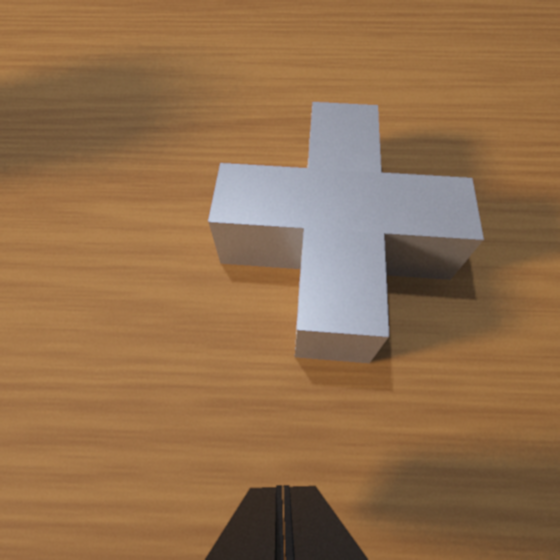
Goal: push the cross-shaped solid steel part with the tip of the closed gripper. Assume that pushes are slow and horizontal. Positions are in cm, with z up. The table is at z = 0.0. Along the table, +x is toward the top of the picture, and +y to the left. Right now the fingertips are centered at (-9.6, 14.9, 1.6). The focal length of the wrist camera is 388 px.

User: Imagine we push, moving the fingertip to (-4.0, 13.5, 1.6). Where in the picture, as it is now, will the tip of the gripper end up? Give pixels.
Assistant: (327, 297)

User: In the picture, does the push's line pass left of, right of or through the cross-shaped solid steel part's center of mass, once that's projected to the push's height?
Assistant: Through it

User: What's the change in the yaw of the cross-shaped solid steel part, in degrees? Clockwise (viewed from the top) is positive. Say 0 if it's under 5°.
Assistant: 0
